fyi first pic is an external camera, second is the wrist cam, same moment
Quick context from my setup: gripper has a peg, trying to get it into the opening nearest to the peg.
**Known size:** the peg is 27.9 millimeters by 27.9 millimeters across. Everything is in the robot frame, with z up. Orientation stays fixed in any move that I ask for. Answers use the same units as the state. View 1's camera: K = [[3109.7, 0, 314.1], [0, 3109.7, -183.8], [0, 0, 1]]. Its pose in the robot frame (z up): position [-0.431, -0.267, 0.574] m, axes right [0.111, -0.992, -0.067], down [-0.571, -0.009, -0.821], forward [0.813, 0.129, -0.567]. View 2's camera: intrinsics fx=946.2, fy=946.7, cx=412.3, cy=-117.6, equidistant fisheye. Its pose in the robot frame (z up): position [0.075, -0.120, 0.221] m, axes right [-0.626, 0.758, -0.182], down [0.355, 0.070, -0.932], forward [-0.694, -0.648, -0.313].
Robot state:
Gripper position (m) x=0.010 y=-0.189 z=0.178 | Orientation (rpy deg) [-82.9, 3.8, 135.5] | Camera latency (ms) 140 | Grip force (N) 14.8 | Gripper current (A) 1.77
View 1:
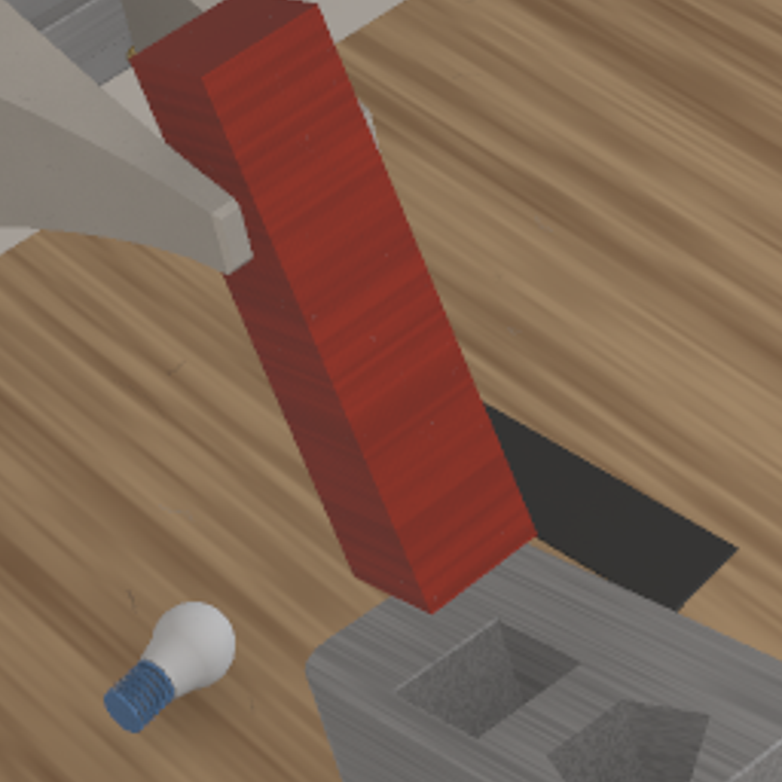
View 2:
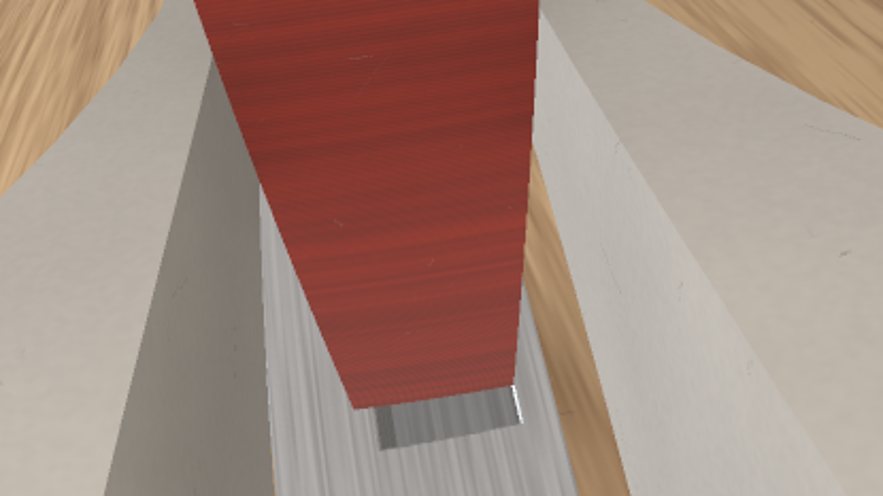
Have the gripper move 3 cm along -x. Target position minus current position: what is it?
x=-0.030 y=0.000 z=0.000

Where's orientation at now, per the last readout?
[-82.9, 3.8, 135.5]

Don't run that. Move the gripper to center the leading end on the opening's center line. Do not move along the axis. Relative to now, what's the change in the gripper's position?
x=-0.001 y=-0.001 z=0.000
